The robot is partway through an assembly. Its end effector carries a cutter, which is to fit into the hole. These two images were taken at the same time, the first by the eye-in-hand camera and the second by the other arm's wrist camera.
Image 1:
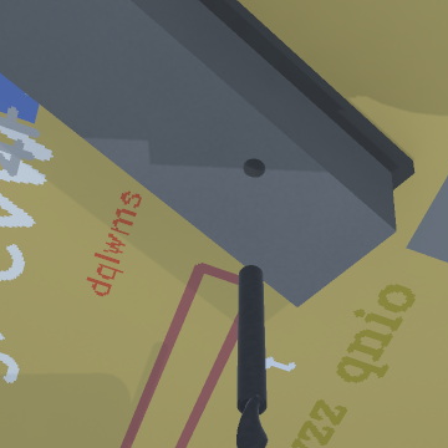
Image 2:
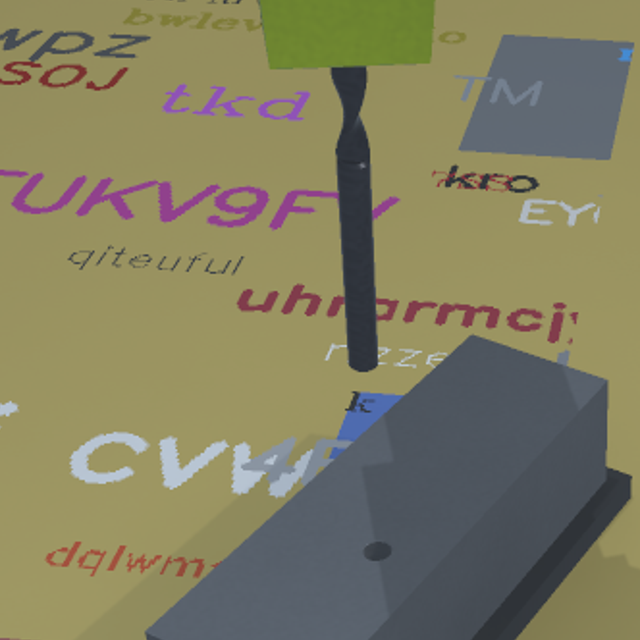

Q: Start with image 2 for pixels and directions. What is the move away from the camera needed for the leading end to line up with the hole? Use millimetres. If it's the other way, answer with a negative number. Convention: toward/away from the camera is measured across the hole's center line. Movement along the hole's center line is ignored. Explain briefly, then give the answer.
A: Image 2: leading end at (363, 364), hole at (377, 550)
Image 1: leading end at (250, 273), hole at (254, 168)
Let g be the gap along the axis, d the offset away from image 2's camera, and s the offset to the right in image 2
s ≈ 1.1 mm
In image 2 it looks 19.5 mm out along the axis: 0.74 g + 0.68 d = 19.5
In image 1 it looks 1.8 mm across the axis (right is positive): -0.99 d - 0.1 s = 1.8
Solving: g = 28.1 mm, d = -1.9 mm
Final answer: 1.9

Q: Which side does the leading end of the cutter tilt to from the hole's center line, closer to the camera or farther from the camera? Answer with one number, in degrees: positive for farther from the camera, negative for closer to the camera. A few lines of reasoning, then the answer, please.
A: If it were straight, the cutter would be seen about 55° from end-on
It's seen about 50° from end-on
Its rear end leans 55 - 50 = 5° closer to the camera, so its leading end points farther from the camera
Final answer: 5
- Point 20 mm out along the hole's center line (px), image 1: (241, 242)
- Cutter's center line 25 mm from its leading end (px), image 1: (252, 410)
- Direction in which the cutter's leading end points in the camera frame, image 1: [0.01, -0.51, 0.86]
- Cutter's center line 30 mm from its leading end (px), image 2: (350, 102)
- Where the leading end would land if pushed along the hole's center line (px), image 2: (388, 560)
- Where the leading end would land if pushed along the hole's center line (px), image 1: (266, 163)
